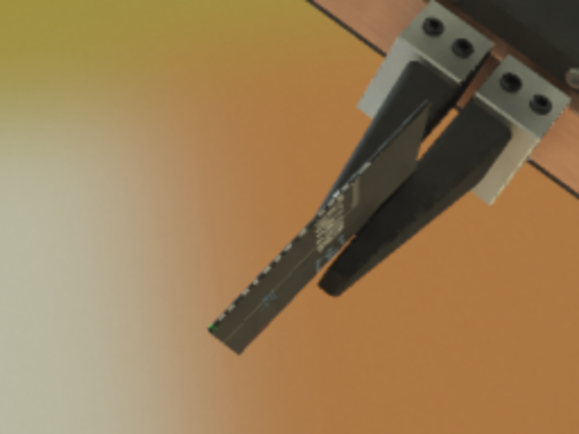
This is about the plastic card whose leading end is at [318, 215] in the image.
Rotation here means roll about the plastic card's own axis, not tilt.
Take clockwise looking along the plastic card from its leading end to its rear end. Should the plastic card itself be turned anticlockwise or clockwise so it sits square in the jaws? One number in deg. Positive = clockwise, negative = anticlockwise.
-6
